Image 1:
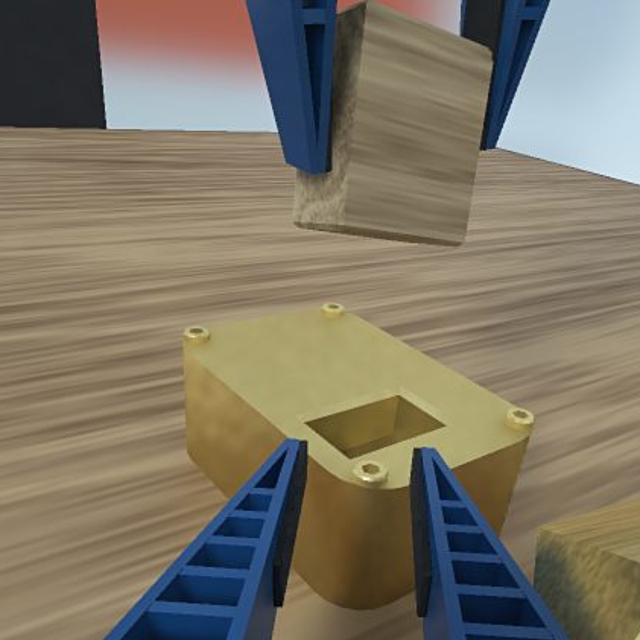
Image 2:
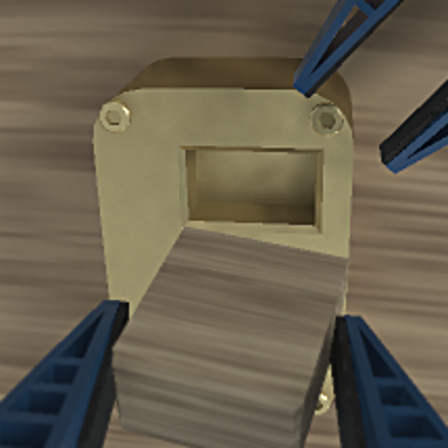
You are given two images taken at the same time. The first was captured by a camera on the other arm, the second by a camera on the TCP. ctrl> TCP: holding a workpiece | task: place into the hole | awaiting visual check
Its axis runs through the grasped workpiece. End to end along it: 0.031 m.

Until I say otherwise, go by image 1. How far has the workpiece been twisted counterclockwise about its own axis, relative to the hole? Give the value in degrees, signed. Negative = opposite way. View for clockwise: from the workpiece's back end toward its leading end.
-4
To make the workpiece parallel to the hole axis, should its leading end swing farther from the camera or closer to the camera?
Farther
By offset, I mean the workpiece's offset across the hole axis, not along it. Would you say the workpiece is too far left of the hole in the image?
Yes
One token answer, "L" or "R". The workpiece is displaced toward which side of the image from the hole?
L
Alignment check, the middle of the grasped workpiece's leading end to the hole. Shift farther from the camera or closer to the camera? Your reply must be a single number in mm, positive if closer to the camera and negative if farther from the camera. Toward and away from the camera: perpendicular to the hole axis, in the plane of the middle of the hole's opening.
-5.3
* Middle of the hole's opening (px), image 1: (377,418)
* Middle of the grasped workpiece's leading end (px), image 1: (379,237)
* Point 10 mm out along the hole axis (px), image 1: (384,376)
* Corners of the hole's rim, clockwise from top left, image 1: (304,416), (399,389), (448,420), (351,454)
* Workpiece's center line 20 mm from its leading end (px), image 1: (394,110)
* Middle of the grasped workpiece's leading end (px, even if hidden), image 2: (265,275)
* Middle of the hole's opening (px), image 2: (250,190)
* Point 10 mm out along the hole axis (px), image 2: (244,209)
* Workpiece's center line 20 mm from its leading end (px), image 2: (227,363)
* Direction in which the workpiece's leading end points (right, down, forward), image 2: [0.32, -0.67, 0.68]
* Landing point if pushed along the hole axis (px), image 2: (283,188)
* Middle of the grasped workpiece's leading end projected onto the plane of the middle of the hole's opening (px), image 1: (354,428)
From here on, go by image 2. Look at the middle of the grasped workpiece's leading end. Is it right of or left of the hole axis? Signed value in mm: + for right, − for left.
6.5
